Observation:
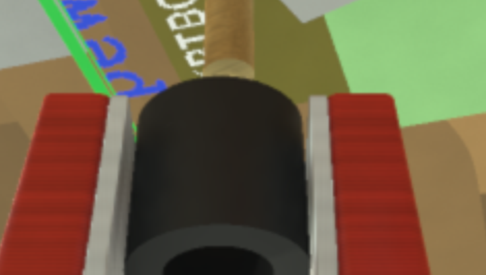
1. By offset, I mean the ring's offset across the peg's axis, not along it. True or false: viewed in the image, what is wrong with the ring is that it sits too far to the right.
False
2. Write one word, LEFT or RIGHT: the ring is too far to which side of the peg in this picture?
LEFT
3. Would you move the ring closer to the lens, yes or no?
No
